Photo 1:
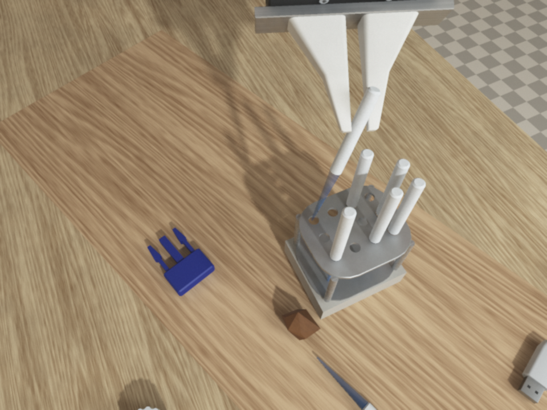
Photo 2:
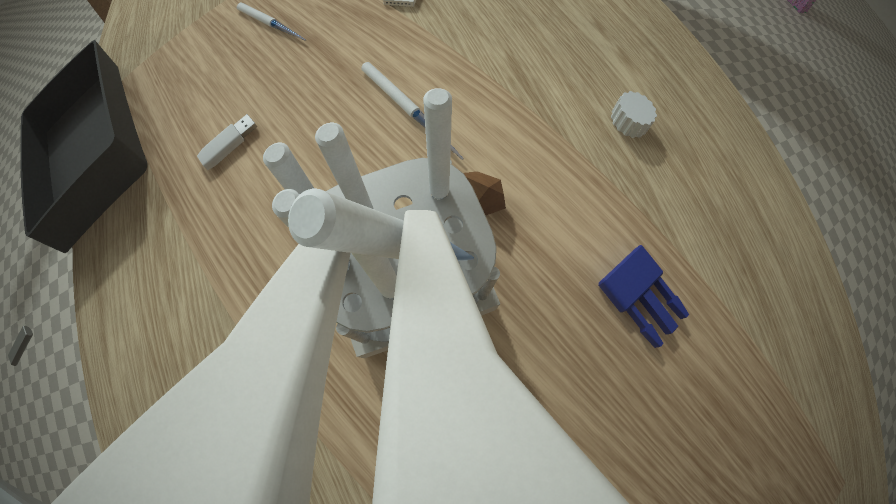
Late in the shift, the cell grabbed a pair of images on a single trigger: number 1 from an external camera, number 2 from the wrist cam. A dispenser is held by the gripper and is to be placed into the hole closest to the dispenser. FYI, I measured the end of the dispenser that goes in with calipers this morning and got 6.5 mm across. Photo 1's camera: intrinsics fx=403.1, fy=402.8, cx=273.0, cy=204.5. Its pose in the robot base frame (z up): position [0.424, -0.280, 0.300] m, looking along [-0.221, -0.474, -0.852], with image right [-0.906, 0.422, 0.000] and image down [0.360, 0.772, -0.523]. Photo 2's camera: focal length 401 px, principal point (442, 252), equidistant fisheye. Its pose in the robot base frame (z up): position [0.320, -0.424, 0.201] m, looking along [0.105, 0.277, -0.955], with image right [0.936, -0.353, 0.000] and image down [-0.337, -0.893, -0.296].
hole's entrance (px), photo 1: (313, 220)
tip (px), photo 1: (311, 219)
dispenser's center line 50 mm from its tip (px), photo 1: (339, 162)
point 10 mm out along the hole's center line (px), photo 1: (315, 212)
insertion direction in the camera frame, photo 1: [0.00, 0.52, 0.85]
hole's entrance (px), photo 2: (468, 260)
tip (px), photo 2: (472, 258)
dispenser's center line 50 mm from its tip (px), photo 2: (428, 247)
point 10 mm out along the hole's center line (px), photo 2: (470, 251)
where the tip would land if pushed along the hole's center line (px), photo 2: (472, 258)
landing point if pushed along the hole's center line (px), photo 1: (311, 220)
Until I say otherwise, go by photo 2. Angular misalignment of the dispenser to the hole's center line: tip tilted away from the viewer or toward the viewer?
away
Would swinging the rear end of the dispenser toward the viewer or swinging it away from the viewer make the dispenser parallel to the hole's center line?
away
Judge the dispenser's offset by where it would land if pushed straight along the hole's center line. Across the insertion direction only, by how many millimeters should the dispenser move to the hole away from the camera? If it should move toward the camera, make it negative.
-0.8 mm
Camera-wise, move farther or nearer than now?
Nearer
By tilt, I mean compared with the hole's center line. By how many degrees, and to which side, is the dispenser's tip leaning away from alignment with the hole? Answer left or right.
12 degrees, right
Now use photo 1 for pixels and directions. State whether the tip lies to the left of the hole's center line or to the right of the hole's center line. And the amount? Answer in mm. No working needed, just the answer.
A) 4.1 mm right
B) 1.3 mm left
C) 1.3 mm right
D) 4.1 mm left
B
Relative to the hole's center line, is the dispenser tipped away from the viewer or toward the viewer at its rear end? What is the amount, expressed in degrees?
away, 17°
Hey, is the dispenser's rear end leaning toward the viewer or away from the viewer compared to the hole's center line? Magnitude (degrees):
away, 17°
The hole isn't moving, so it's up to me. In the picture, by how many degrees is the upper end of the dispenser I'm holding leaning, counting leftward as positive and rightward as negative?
-12°
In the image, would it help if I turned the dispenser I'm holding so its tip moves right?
Yes
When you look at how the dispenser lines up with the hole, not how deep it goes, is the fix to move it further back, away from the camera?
Yes
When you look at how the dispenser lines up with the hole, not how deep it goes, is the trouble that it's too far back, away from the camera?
No
